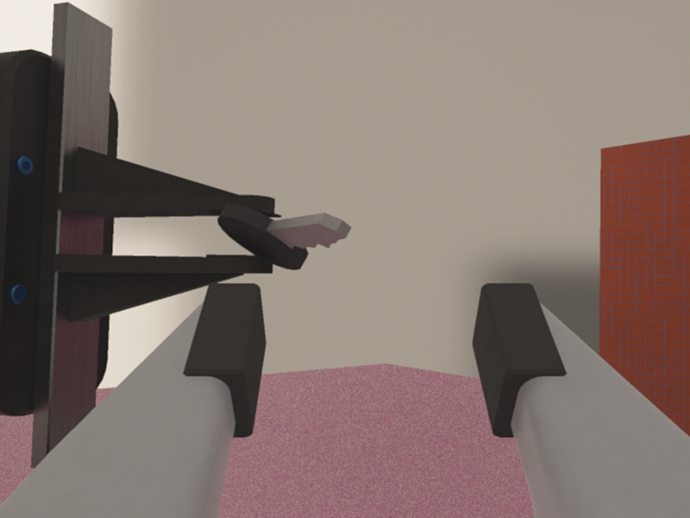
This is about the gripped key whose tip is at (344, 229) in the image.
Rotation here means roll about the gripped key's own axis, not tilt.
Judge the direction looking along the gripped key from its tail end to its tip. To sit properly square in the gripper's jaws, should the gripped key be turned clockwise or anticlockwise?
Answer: clockwise
